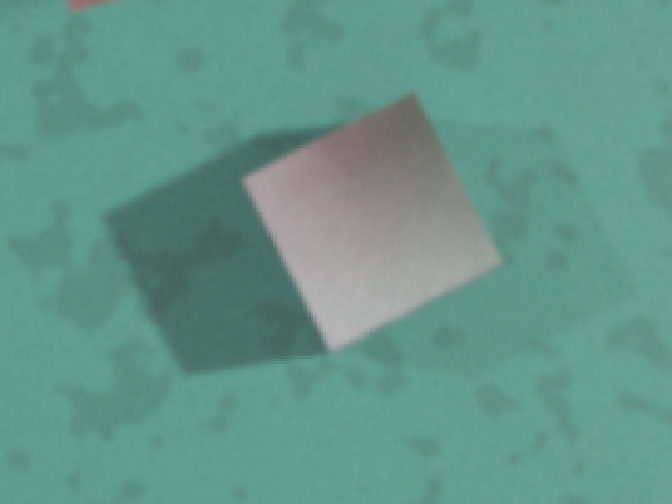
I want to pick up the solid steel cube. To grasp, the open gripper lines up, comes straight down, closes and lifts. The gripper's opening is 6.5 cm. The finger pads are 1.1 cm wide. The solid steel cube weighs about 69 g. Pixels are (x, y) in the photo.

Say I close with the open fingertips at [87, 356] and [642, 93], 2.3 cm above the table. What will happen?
The fingers miss it, and close on air.
